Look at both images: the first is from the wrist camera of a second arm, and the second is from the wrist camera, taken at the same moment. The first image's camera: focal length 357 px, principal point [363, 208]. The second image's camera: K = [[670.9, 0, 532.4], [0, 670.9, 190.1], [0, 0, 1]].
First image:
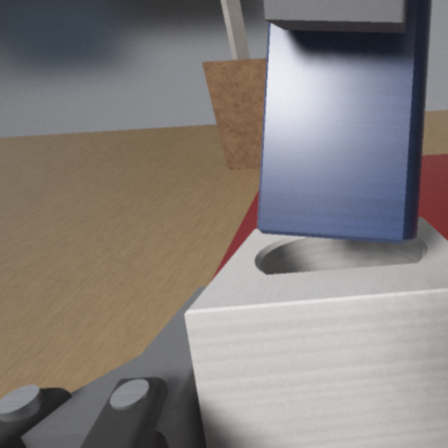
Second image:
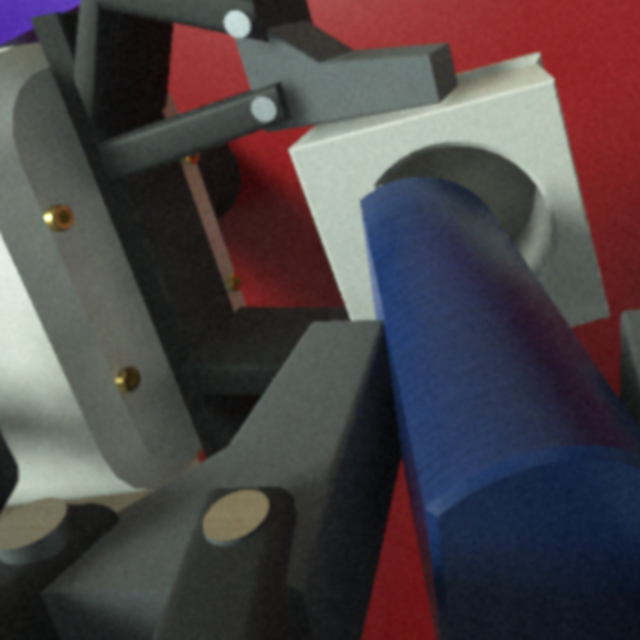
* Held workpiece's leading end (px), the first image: [338, 234]
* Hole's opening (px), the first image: [341, 248]
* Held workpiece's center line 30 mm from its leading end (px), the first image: [347, 75]
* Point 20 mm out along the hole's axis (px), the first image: [335, 153]
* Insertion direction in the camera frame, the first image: [0.05, 0.98, 0.21]
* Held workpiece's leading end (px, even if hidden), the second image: [418, 256]
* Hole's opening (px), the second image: [459, 238]
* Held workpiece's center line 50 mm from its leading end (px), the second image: [490, 459]
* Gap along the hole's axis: 5 mm
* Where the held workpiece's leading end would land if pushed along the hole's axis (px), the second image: [420, 246]
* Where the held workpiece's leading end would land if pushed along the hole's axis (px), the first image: [339, 260]

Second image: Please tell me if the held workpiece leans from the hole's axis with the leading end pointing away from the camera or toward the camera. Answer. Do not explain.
Toward

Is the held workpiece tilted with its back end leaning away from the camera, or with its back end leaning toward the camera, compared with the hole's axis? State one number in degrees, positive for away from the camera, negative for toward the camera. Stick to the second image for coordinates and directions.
+3

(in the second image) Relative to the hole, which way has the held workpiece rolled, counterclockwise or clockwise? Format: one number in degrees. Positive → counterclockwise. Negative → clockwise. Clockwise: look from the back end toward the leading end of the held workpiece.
-11

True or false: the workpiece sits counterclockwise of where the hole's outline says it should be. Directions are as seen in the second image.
False.

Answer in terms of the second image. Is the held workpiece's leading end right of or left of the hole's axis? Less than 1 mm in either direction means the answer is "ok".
Left

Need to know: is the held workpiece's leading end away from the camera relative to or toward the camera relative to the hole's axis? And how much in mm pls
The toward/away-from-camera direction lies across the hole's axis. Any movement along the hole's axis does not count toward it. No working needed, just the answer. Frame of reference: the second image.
Away, 2 mm

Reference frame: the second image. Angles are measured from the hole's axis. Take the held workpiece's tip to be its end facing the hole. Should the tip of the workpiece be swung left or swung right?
It should be swung right.

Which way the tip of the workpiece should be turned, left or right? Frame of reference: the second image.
It should be turned to the right.
